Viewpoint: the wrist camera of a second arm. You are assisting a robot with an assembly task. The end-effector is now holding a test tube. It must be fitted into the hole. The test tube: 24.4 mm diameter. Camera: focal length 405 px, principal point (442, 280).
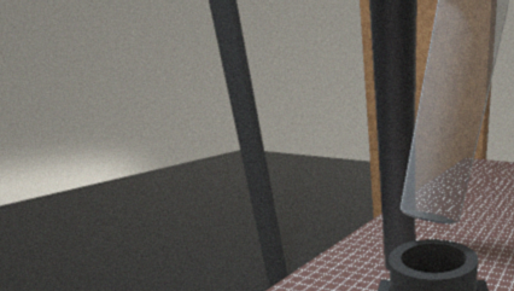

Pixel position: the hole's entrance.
(433, 257)
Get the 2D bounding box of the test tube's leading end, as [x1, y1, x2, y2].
[403, 210, 455, 224]
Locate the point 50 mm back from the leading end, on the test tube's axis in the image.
(456, 84)
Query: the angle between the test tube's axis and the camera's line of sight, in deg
81°
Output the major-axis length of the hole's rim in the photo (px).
66 px
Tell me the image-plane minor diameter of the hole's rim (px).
30 px
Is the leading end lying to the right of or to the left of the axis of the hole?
Left
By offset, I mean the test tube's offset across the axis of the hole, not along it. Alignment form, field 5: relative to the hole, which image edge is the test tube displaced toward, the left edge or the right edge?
Left edge
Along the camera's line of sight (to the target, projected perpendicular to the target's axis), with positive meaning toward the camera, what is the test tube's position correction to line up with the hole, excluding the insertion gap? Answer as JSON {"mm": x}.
{"mm": 15}
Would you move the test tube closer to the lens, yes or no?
Yes
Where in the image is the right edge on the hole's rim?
(466, 257)
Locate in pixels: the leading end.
(429, 216)
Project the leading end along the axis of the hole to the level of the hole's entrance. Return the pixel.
(429, 241)
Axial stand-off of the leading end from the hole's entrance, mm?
11 mm
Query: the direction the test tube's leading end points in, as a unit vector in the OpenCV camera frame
[-0.21, 0.93, 0.30]
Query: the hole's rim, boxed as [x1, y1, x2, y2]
[400, 243, 466, 273]
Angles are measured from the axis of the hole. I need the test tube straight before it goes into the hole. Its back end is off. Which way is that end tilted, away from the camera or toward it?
Away from the camera.
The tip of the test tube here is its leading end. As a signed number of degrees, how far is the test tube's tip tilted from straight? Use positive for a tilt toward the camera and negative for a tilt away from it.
+12°
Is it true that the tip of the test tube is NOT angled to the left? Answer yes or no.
no
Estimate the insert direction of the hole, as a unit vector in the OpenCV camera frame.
[-0.02, 0.87, 0.50]
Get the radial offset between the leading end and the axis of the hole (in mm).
15 mm
